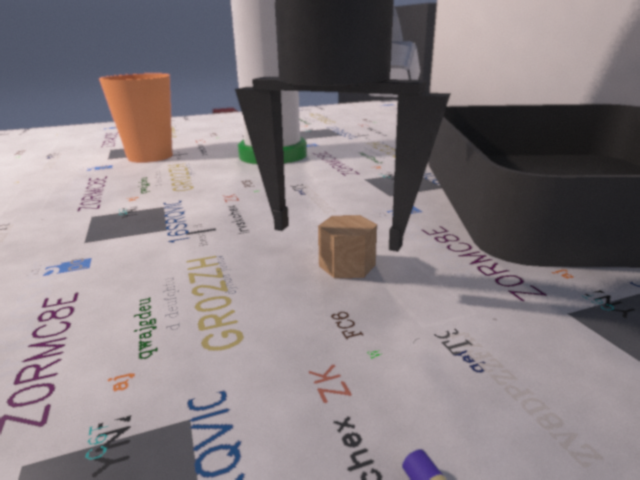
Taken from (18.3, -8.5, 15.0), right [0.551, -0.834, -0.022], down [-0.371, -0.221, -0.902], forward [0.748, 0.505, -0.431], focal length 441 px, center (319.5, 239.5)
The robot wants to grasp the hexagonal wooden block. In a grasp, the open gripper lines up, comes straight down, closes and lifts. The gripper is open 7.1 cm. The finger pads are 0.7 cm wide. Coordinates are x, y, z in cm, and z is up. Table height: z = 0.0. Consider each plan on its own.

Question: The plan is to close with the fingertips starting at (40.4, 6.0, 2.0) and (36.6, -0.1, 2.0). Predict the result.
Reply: A finger hits the hexagonal wooden block on the way in.

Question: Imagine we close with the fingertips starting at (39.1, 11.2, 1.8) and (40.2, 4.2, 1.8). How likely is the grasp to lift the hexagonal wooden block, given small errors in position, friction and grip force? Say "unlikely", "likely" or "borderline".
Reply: unlikely

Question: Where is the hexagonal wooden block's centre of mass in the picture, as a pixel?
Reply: (347, 245)
